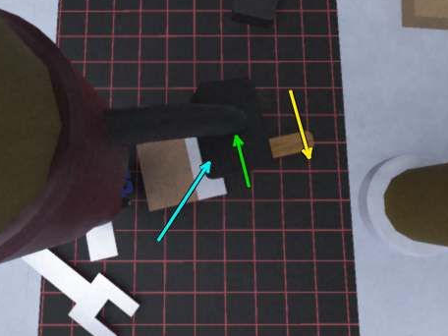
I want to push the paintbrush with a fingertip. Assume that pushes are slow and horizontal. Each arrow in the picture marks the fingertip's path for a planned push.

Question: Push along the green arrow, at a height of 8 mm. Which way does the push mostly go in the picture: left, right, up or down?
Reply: up

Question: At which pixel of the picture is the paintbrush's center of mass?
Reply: [208, 163]

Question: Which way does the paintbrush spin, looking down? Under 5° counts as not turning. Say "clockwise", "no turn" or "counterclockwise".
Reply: counterclockwise
